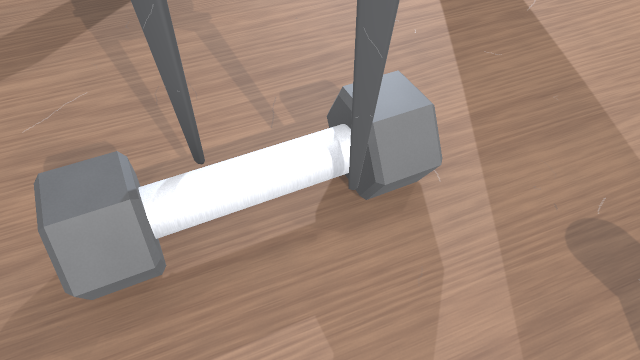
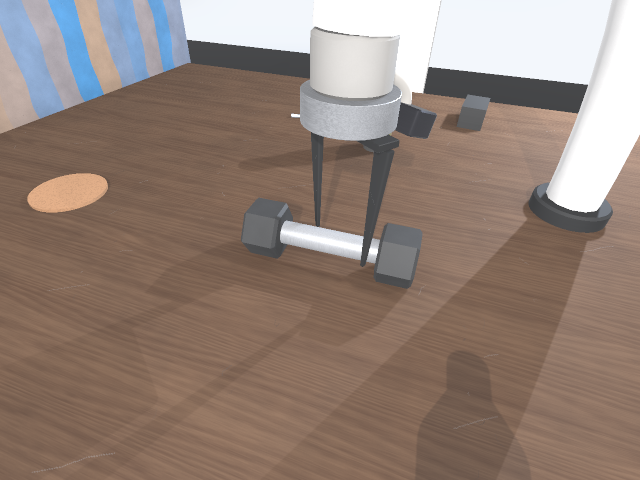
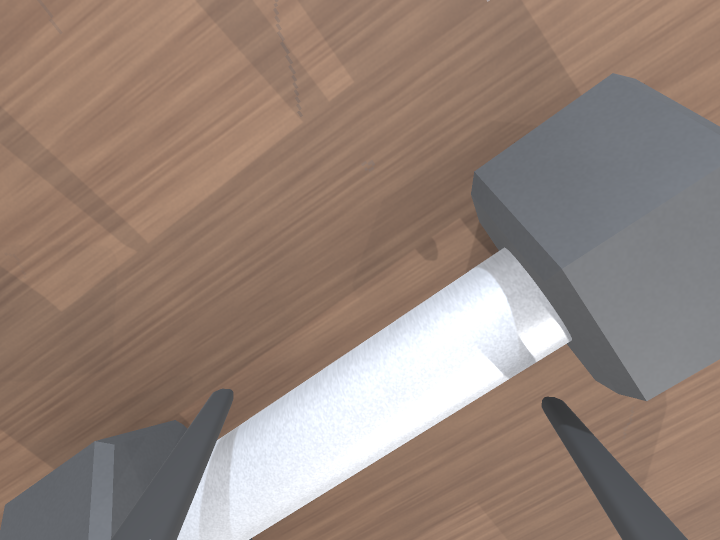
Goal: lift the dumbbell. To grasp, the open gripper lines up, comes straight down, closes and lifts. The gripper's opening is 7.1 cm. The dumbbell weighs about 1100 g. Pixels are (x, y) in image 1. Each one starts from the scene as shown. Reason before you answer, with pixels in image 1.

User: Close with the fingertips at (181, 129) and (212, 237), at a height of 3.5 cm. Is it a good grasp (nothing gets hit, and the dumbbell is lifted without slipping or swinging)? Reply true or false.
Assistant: Way in: clear.
The fingers overlap it by 0.3 cm from their tips.
They meet a corner or a slope.
That's too steep for friction to hold.
Answer: false

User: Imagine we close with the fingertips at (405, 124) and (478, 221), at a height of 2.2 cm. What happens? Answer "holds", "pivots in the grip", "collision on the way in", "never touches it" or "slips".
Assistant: Way in: a finger hits the dumbbell at (408, 81).
Answer: collision on the way in
